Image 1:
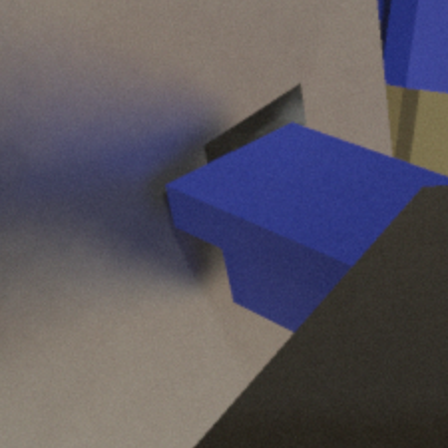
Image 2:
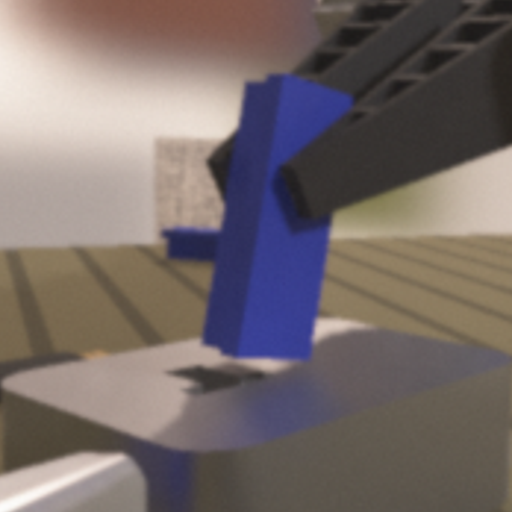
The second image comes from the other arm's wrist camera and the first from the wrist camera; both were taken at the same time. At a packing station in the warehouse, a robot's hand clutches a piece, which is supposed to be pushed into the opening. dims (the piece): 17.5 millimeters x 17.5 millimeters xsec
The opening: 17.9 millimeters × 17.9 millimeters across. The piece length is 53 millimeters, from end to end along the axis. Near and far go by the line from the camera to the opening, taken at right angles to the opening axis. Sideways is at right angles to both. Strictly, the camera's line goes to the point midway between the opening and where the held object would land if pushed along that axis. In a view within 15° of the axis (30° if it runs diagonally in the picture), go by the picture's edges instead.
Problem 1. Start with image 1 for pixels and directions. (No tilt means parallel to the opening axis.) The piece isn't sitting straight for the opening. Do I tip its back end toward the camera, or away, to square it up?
Away
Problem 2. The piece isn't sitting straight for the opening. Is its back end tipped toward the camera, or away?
Toward
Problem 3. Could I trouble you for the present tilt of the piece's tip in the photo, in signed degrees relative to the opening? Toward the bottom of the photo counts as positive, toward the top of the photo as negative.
-7°
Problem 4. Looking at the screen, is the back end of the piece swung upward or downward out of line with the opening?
downward
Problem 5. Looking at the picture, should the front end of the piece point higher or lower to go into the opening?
lower
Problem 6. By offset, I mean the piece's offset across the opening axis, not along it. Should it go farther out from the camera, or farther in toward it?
Farther out from the camera, 6.4 mm.
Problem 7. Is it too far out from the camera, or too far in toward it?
Too far in toward the camera, 6.4 mm.
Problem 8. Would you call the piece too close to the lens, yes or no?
Yes
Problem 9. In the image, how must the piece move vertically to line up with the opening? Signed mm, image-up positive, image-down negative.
+5.1 mm
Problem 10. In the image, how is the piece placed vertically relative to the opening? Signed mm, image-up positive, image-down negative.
-5.1 mm
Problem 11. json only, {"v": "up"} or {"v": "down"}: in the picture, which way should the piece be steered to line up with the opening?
{"v": "up"}
